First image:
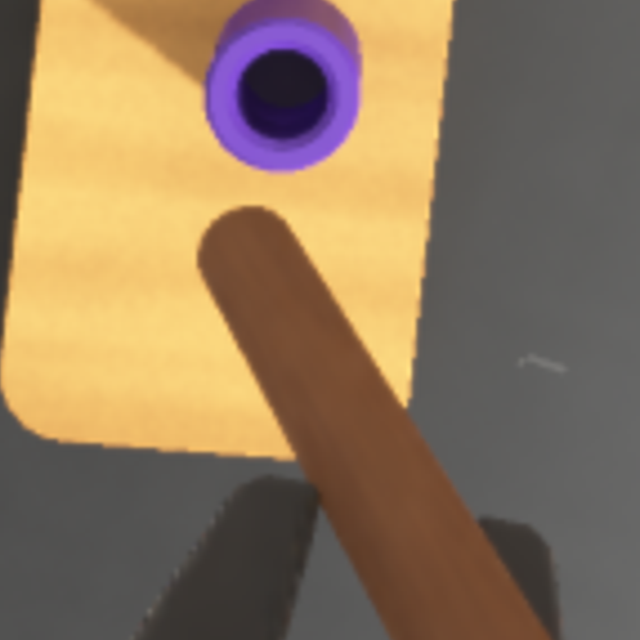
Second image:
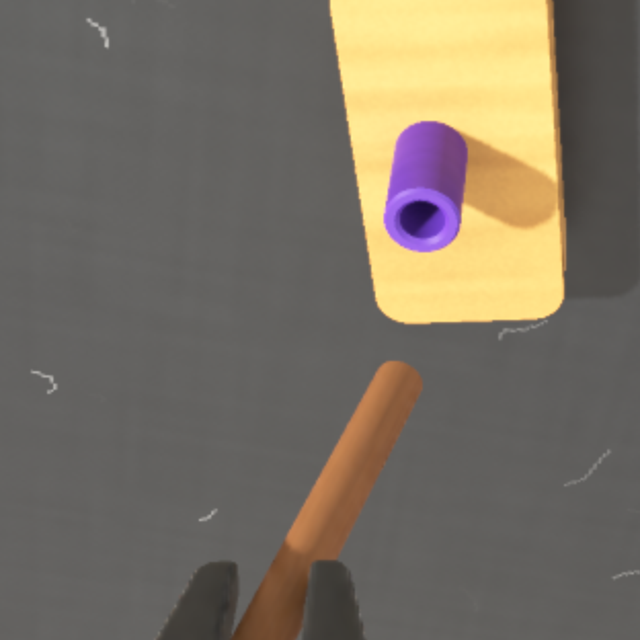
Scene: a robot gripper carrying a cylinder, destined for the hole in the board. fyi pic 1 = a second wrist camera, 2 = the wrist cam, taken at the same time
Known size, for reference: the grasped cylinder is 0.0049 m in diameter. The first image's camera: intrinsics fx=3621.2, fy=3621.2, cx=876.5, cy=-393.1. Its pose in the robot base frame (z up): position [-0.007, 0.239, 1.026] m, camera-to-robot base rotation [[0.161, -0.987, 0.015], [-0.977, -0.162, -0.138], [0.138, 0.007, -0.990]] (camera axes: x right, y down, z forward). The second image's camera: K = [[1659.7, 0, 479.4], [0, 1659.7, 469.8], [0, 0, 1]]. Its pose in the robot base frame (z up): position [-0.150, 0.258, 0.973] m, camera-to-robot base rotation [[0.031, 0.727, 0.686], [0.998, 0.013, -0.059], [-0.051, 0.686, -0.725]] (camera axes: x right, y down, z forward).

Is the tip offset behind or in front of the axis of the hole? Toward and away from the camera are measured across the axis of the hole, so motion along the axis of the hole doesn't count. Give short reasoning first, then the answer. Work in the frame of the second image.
Tip at (399, 381), hole at (421, 222)
Gap along the axis ≈ 32.6 mm
Pushed straight in, it lands at (423, 199)
Its miss has a component of 23.7 px toward the viewer
Scale that way ≈ 7.12 px/mm
Offset = 23.7 / 7.12 = 3.3 mm
Answer: In front
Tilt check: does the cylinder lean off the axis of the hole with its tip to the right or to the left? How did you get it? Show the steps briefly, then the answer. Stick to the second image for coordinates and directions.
Tip at (399, 381)
30 mm back along its center line: (297, 574)
If it were straight, that would be at (370, 600)
The difference has a component of 75.3 px to the left
At about 11.36 px/mm, that's 75.3 / 11.36 = 6.6 mm
Its back end leans asin(6.6 / 30) = 13° that way, so its tip points to the right
Answer: Right
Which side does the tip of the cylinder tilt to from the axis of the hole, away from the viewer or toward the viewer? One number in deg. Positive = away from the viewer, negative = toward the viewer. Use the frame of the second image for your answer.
3
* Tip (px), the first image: (247, 254)
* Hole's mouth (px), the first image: (282, 95)
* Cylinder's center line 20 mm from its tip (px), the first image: (322, 384)
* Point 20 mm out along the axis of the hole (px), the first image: (272, 149)
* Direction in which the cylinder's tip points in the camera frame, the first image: [-0.33, -0.12, 0.94]
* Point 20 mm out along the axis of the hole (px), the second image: (407, 329)
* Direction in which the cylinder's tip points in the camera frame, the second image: [0.26, -0.61, 0.75]
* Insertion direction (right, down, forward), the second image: [0.05, -0.69, 0.73]
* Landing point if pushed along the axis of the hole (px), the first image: (266, 150)
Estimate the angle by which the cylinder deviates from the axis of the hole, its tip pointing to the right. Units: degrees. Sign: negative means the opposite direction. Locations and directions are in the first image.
-11
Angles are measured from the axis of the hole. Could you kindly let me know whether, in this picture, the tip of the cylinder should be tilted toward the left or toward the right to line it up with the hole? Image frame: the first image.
The tip should be tilted toward the right.
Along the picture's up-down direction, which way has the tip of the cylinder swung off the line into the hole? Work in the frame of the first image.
Upward
